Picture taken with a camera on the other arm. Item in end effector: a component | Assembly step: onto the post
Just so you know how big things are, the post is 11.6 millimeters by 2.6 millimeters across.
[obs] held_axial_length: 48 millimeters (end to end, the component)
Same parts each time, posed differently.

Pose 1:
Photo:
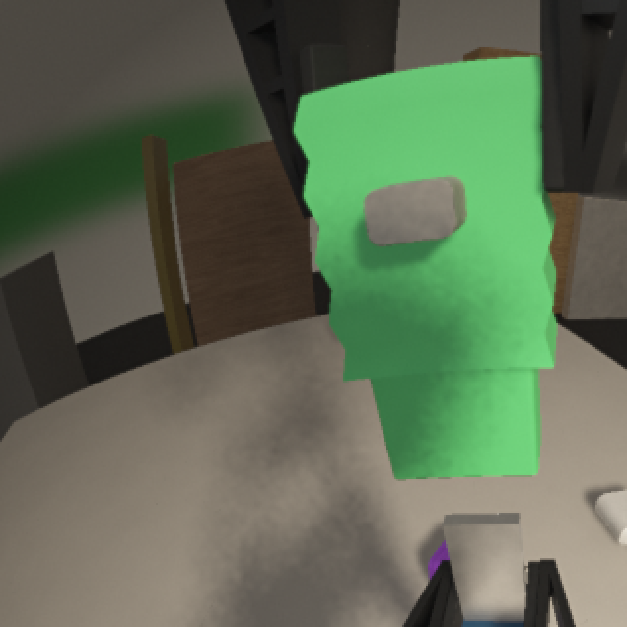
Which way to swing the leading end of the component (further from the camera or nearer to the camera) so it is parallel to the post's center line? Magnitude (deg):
Nearer, 0.7 degrees

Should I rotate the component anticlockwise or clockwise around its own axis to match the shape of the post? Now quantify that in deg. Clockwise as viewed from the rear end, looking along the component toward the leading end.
0.0 degrees

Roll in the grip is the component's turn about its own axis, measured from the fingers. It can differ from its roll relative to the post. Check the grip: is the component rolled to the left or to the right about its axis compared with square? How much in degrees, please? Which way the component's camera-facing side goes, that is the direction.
Right, 21.2 degrees

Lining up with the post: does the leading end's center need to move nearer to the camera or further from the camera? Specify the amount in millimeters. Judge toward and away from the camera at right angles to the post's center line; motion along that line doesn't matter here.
0 mm
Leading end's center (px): (469, 456)
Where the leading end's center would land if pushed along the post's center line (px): (479, 520)

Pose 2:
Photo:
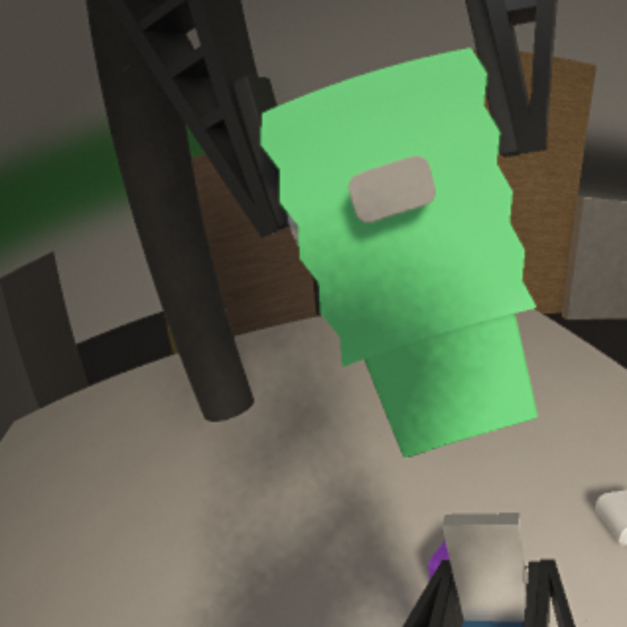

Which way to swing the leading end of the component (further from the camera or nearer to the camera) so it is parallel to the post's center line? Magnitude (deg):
Further, 2.0 degrees

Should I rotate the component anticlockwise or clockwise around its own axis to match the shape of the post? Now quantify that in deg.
Clockwise, 14.7 degrees

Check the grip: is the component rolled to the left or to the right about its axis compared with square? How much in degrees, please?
Right, 14.7 degrees

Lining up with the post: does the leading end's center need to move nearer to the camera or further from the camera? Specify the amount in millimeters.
Nearer, 6 mm
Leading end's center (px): (467, 422)
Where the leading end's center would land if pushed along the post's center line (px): (477, 497)

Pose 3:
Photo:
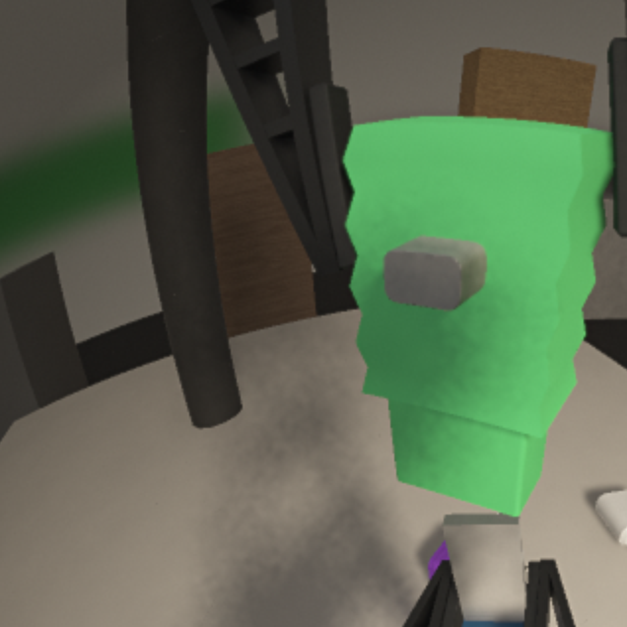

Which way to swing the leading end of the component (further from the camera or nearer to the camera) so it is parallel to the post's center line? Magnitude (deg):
Nearer, 8.0 degrees

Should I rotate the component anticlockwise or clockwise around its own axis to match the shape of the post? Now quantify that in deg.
Anticlockwise, 16.6 degrees

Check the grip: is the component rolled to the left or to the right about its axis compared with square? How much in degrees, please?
Left, 17.3 degrees

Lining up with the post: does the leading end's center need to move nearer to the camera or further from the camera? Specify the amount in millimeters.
Nearer, 2 mm
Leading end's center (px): (469, 477)
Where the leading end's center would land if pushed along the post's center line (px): (474, 509)
